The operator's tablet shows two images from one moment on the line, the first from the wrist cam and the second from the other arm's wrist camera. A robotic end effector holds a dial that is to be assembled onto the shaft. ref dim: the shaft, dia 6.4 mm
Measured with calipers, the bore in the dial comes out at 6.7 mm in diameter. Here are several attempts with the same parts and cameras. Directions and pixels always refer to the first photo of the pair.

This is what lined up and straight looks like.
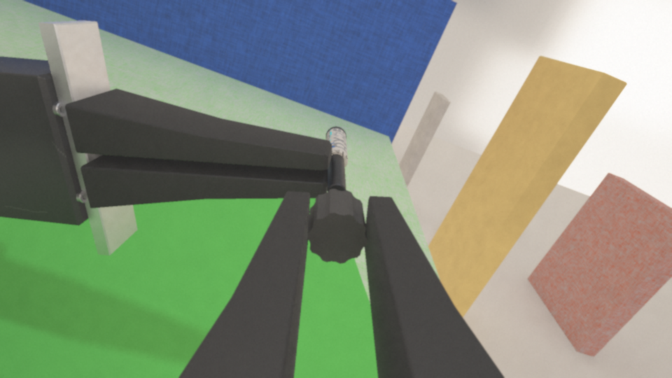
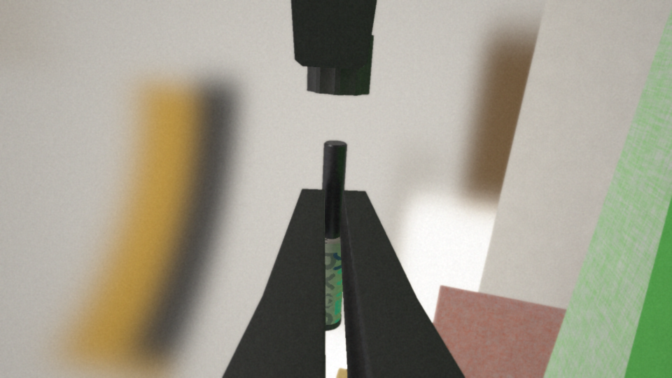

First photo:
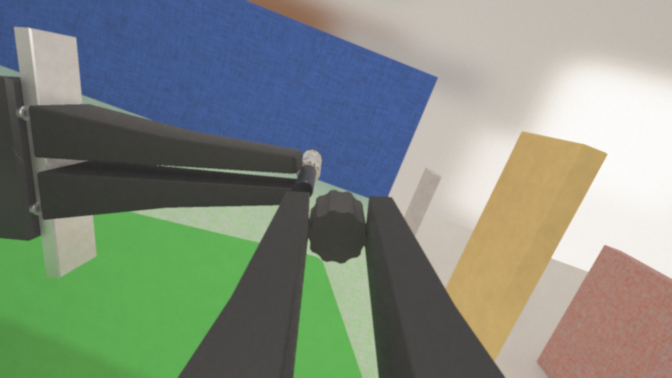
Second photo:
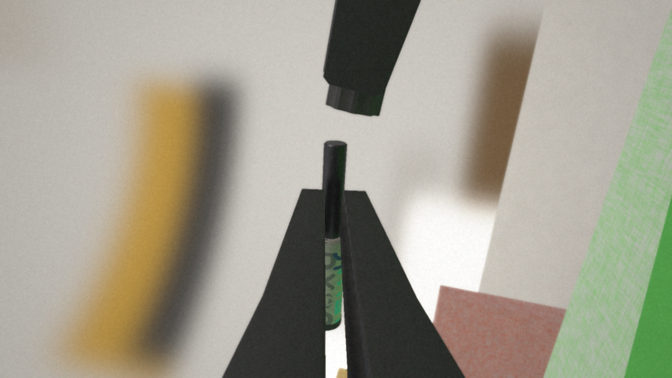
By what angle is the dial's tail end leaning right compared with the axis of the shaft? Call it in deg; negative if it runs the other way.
0

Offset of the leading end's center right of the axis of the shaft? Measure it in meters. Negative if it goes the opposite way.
+0.0111

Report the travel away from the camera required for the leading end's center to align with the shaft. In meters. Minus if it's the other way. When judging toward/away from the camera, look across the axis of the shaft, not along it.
-0.0046
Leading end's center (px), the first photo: (337, 214)

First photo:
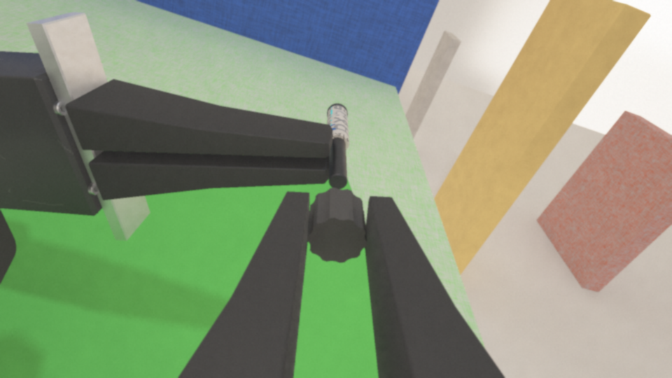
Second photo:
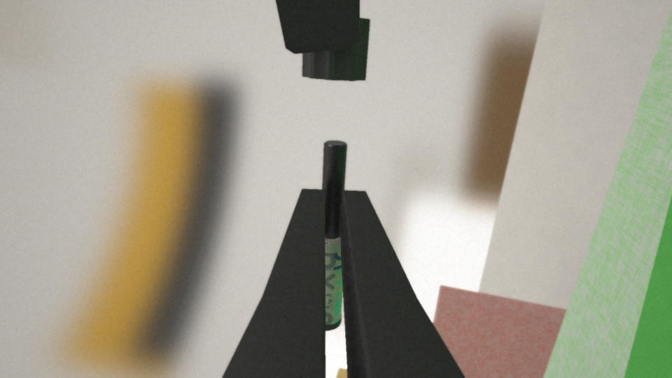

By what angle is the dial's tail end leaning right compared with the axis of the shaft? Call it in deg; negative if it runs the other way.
0

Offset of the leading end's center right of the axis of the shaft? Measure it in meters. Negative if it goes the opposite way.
-0.0004

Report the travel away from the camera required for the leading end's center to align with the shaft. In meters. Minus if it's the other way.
+0.0012
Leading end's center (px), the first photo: (337, 209)

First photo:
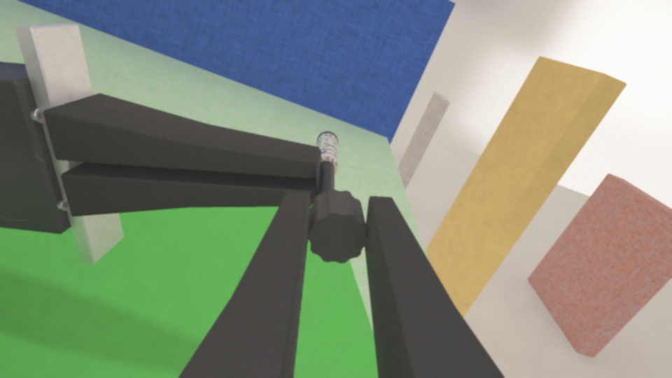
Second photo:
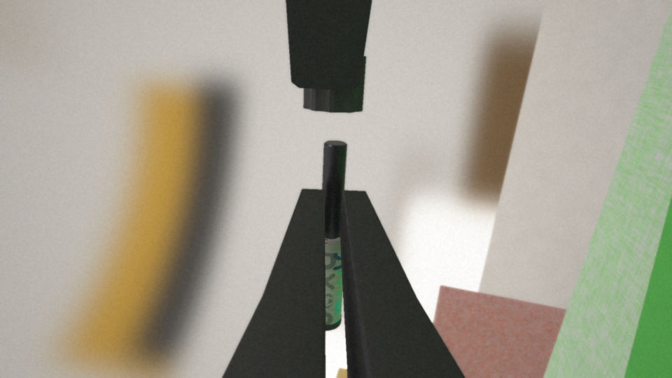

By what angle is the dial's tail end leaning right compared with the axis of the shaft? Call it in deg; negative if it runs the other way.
+2

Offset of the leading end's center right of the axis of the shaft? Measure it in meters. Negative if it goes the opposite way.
+0.0036

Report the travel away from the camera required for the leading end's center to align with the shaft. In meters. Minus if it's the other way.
+0.0008
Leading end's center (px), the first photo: (335, 213)

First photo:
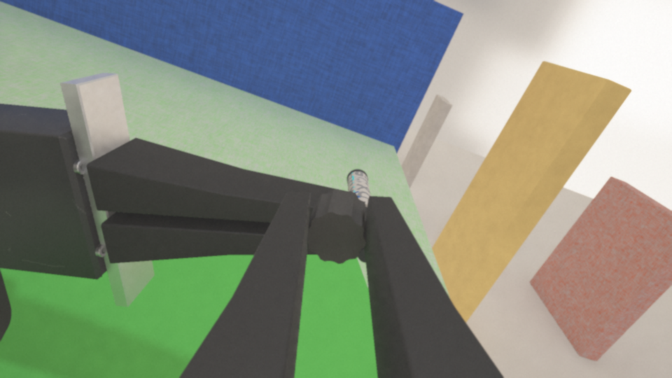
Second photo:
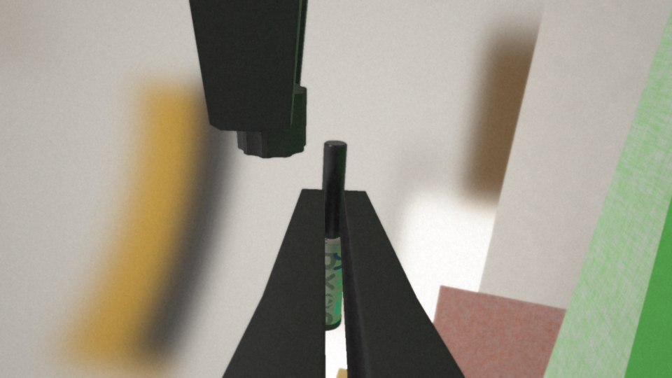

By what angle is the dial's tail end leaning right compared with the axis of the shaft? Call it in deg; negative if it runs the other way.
-6

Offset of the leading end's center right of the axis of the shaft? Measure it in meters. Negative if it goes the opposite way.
-0.0072

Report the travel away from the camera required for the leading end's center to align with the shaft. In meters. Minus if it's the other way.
+0.0171
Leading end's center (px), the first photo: (340, 213)

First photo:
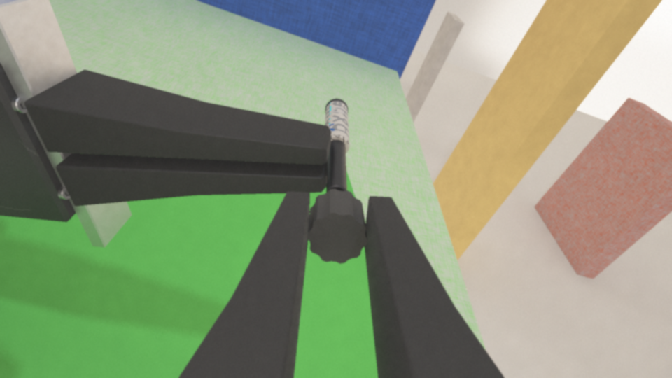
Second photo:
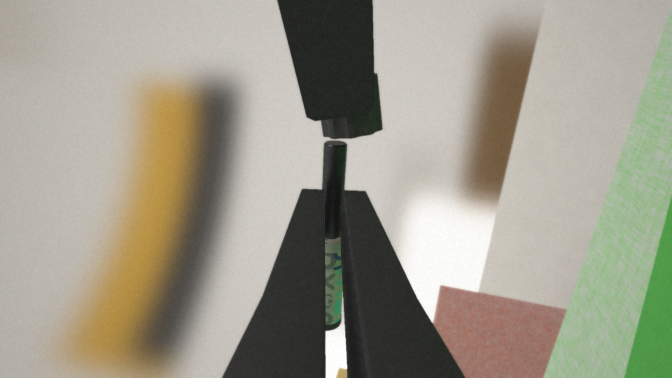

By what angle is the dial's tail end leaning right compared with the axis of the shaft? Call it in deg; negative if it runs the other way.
0

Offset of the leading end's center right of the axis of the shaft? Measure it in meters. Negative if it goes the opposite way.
+0.0001

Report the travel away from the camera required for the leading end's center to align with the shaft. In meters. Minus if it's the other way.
-0.0045
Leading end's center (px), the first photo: (337, 213)
